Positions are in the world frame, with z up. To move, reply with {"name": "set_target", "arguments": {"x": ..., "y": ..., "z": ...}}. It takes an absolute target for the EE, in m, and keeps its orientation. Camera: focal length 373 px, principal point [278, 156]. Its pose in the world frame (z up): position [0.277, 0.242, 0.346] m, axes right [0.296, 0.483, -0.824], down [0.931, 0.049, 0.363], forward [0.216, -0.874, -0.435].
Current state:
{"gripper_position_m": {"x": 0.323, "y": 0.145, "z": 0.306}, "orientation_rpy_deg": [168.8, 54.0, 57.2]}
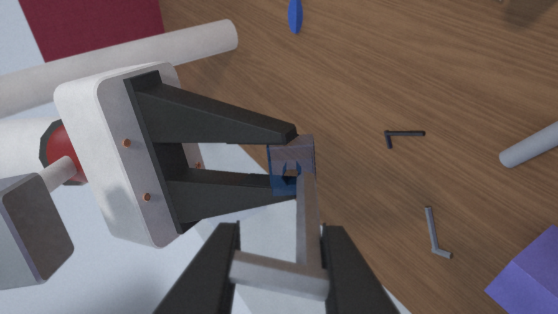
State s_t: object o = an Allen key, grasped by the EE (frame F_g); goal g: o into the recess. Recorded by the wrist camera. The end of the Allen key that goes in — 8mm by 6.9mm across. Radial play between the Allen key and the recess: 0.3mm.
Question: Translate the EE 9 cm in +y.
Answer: {"name": "set_target", "arguments": {"x": 0.323, "y": 0.235, "z": 0.306}}
